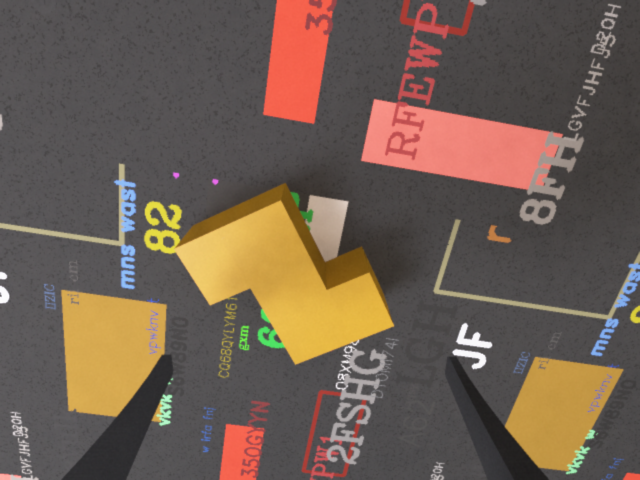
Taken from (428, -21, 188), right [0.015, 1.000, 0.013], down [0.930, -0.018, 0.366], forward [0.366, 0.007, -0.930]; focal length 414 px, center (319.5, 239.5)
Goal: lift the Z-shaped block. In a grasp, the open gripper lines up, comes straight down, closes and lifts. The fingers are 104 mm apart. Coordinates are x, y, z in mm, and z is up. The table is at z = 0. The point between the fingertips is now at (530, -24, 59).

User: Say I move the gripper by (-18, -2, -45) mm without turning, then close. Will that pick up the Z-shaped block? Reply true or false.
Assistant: true

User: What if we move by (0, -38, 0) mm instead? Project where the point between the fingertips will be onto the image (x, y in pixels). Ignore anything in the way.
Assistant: (209, 365)
